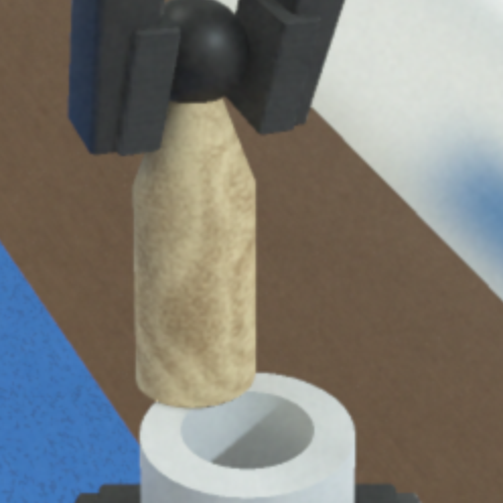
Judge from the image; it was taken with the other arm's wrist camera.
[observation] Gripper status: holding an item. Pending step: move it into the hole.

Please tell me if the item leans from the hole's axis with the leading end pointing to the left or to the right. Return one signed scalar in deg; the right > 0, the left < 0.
0
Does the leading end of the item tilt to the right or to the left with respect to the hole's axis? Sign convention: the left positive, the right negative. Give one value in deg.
0
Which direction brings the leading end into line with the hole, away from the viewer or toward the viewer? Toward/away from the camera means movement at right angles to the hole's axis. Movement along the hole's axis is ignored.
toward
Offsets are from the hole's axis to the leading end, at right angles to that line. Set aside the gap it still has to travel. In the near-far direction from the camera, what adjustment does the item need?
Move it nearer the camera.
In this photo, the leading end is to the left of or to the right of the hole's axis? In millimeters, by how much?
7.3 mm left
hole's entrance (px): [247, 427]
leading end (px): [195, 377]
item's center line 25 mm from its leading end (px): [194, 217]
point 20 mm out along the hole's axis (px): [247, 287]
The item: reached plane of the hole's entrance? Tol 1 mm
yes
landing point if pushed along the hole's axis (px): [195, 378]
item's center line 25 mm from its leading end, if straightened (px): [194, 217]
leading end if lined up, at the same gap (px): [247, 426]
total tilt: 0°
